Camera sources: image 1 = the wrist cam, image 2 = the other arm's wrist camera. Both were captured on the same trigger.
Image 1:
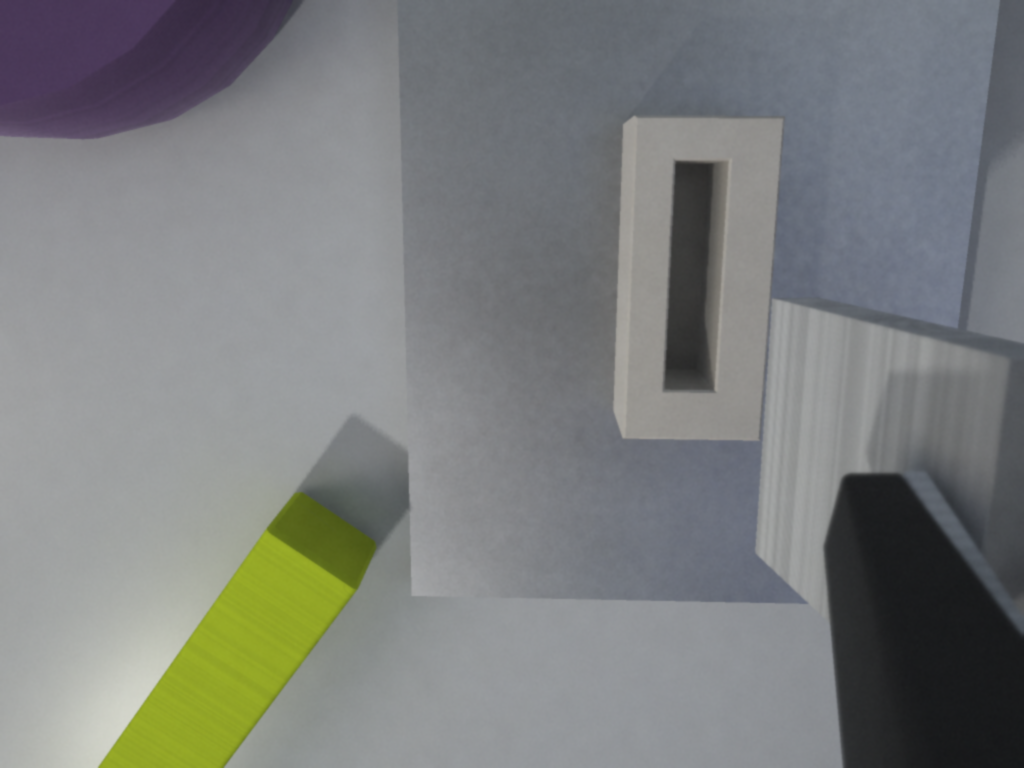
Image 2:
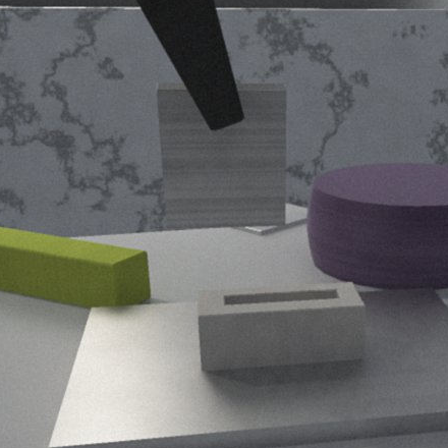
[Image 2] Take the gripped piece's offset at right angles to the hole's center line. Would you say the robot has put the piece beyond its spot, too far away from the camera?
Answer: No
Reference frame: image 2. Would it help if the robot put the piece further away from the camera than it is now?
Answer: Yes
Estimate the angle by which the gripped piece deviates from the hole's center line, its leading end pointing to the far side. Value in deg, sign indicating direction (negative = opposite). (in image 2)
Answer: 10.4
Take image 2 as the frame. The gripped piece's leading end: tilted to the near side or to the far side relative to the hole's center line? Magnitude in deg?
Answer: 10.4° to the far side
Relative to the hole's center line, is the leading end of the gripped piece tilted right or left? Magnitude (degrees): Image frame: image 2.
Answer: 1.4° left
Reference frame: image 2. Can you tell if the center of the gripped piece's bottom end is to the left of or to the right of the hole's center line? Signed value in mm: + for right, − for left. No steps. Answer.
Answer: -18
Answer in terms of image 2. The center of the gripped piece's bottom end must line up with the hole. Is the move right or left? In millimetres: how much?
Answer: 18 mm right
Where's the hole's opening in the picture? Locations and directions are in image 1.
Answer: (696,279)
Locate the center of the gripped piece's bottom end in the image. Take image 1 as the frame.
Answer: (785,428)
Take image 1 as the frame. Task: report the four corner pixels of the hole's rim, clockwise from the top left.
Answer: (675,160), (729,160), (714,390), (664,390)
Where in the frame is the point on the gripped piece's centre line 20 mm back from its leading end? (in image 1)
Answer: (861,472)
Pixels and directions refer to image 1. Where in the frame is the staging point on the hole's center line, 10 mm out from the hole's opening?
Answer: (707,285)
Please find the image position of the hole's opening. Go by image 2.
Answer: (282,296)
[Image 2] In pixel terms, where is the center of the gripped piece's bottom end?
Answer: (226,223)
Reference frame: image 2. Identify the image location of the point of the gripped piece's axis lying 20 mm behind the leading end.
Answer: (224,166)
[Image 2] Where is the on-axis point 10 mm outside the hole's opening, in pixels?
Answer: (281,270)
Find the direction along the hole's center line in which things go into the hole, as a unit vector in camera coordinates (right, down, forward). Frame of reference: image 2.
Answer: [-0.02, 0.94, 0.35]
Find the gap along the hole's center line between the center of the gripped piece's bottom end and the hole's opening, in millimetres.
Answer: 30
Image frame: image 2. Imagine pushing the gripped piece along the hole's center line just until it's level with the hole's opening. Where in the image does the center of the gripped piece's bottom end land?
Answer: (230,308)
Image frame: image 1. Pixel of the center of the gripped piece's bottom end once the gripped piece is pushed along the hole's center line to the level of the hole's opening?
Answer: (737,381)
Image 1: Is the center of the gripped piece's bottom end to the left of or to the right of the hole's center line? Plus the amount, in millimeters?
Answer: 8 mm right
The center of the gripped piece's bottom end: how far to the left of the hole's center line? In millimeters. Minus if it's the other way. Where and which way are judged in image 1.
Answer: -8
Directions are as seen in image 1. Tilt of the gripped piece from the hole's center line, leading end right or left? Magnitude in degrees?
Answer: 10.5° left
